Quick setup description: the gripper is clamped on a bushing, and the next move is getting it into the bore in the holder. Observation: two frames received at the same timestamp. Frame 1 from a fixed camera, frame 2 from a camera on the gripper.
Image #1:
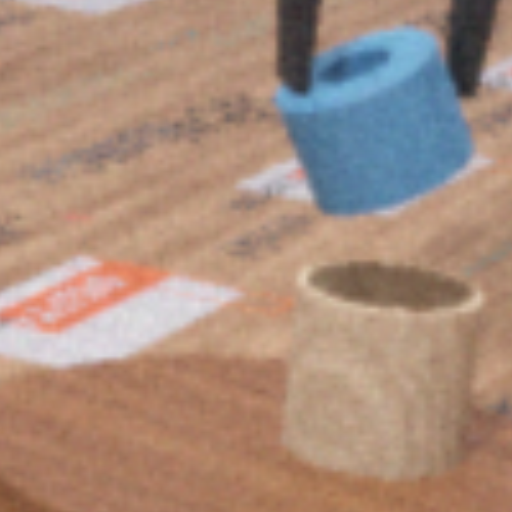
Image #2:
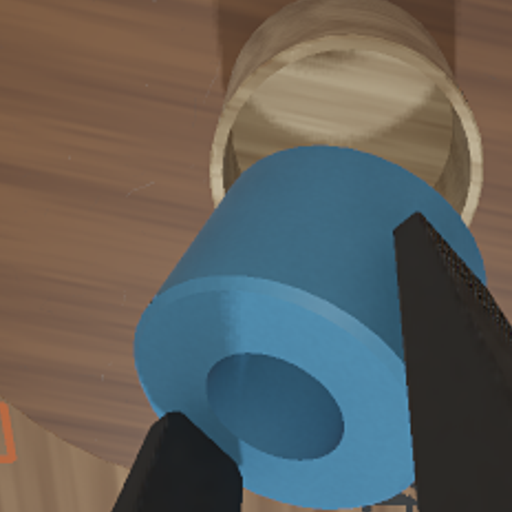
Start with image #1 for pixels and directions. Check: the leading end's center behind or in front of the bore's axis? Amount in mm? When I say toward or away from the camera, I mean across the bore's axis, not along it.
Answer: In front, 3 mm
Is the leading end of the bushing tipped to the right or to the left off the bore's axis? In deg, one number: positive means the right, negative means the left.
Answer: +25
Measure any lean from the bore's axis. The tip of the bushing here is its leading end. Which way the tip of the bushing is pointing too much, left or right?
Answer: It points too much to the right.
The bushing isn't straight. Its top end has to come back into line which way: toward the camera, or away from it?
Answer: away
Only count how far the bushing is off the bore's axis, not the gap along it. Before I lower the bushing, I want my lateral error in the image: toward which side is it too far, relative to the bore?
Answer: The left.
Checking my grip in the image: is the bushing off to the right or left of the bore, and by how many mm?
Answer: Left, 2 mm
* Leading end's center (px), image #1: (394, 174)
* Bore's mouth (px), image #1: (391, 286)
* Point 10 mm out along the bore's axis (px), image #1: (396, 238)
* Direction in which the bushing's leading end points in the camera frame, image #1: [0.35, 0.84, 0.41]
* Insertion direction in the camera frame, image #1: [-0.09, 0.94, 0.33]
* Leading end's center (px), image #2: (348, 268)
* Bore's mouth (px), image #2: (346, 176)
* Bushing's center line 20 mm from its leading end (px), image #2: (288, 381)
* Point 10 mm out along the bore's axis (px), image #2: (348, 201)
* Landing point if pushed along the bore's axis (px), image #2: (342, 201)
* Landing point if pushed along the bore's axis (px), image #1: (382, 289)
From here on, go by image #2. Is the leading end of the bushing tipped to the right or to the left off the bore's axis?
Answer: Right
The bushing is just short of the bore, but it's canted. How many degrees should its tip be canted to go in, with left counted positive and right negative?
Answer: +22°
